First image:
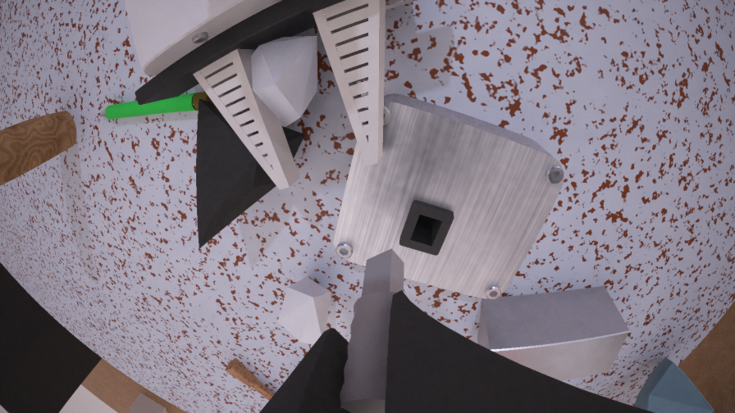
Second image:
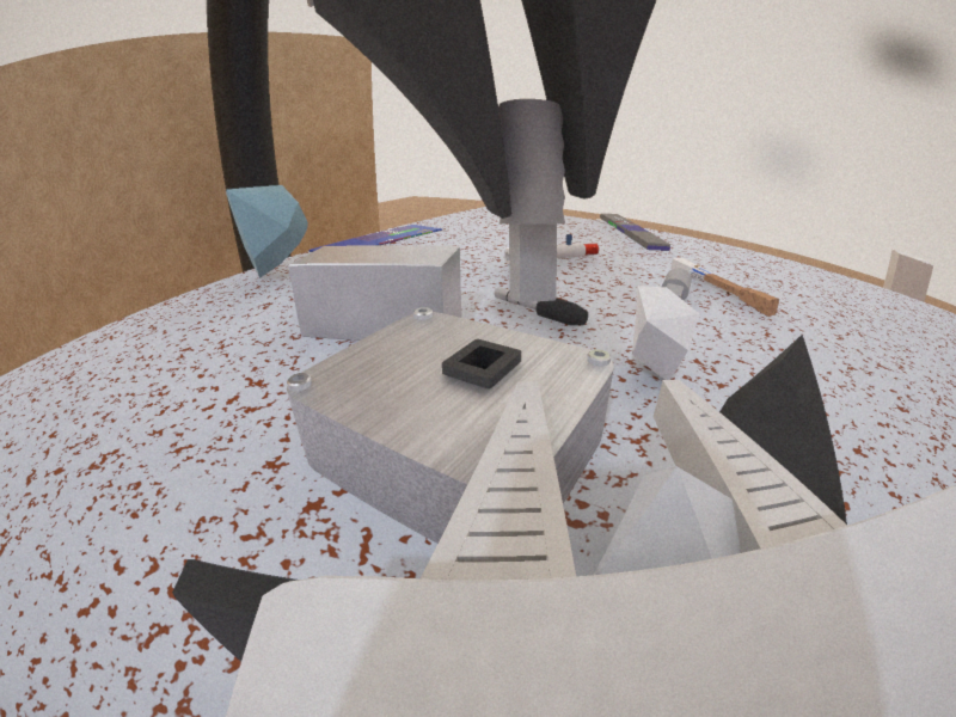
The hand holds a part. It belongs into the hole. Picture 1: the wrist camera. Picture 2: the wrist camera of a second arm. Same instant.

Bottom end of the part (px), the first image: x=385, y=260
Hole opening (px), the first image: x=426, y=230
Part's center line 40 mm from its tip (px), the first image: x=375, y=373
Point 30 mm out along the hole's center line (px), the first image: x=425, y=282
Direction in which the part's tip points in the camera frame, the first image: [0.09, -0.58, 0.81]
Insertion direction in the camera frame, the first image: [0.16, -0.43, 0.89]
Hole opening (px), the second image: x=482, y=356
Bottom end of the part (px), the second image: x=532, y=299
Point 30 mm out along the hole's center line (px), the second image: x=481, y=250
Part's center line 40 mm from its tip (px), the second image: x=530, y=141
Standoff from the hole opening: 17.5 mm
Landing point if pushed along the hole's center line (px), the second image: x=530, y=359
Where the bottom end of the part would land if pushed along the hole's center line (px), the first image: x=390, y=233

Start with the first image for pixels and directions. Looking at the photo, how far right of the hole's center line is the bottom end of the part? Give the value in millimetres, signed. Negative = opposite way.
-12.8

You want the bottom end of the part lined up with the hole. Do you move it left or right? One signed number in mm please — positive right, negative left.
12.8

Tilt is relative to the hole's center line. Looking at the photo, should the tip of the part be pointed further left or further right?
It should be pointed further right.

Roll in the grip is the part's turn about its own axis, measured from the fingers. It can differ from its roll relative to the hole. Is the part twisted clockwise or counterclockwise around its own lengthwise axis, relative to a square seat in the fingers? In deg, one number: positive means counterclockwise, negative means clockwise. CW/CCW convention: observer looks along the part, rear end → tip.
2

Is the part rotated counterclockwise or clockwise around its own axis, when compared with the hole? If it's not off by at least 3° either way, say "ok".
Clockwise

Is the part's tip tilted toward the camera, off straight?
Yes.

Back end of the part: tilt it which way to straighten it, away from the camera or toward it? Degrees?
Toward the camera, 9°

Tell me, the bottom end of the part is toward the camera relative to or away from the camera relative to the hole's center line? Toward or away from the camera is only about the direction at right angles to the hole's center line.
Away

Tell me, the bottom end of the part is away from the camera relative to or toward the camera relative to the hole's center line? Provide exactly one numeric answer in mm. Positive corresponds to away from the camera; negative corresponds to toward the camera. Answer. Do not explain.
2.6

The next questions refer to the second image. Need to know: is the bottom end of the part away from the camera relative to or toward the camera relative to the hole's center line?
Toward

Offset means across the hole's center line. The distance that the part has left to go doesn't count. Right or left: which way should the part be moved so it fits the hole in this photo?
left

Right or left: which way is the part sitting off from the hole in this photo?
right
